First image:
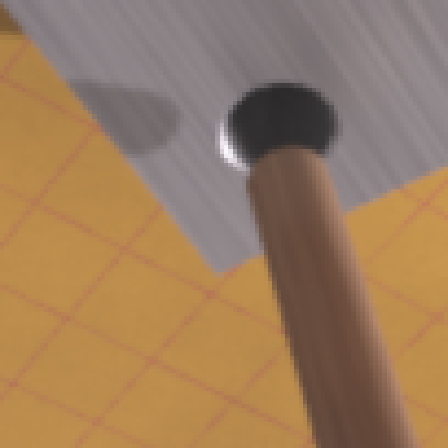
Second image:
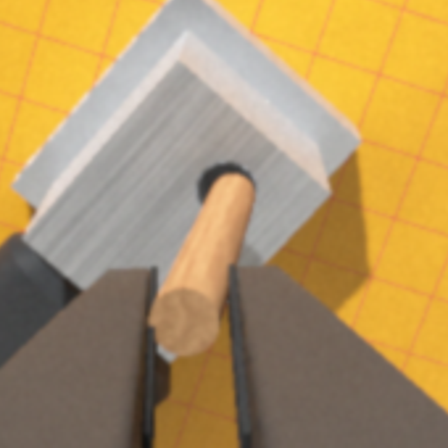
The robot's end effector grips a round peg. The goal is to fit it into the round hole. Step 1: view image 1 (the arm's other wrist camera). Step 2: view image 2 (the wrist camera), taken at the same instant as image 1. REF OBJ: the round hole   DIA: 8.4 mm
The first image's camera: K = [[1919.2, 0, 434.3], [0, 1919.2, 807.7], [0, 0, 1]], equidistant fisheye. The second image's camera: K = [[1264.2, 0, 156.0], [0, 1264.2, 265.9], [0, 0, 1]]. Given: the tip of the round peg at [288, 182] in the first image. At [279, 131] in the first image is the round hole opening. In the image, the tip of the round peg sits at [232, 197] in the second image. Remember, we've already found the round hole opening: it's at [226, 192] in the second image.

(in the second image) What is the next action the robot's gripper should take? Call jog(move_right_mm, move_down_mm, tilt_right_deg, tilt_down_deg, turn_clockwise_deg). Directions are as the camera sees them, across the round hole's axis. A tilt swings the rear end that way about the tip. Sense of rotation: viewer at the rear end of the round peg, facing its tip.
jog(-0.9, 0.7, 4, 5, 0)
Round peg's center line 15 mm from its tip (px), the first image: [323, 301]
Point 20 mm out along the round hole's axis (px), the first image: [297, 294]
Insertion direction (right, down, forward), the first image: [-0.12, -0.81, 0.57]
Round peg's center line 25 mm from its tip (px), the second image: [218, 233]
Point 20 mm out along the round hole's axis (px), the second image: [225, 231]
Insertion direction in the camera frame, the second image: [0.06, -0.30, 0.95]
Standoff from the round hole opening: 5.3 mm
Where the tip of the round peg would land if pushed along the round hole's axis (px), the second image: [233, 187]
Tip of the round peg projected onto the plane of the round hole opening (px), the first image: [283, 143]

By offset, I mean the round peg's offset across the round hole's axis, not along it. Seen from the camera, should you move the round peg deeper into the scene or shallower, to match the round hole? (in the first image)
Shallower
